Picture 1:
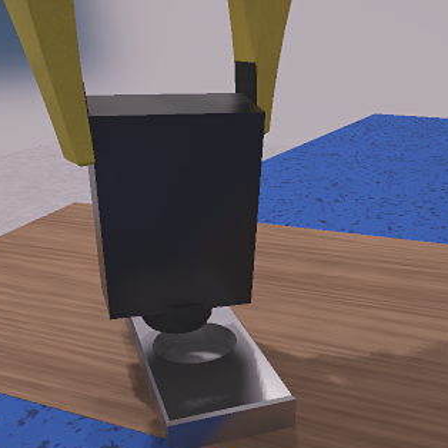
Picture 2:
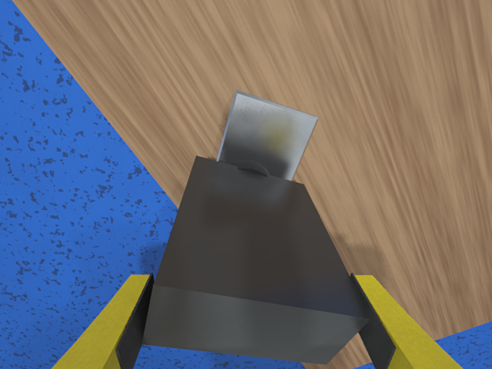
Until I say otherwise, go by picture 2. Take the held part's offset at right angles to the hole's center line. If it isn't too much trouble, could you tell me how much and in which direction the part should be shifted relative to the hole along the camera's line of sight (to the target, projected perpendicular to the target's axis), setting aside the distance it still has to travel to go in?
13.0 mm away from the camera

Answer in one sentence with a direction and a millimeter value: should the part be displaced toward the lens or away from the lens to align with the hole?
It should be displaced 13.0 mm away from the lens.

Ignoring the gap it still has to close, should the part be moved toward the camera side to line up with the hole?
No

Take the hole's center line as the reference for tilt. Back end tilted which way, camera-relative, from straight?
Away from the camera.

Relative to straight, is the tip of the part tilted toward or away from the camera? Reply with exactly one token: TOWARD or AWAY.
TOWARD
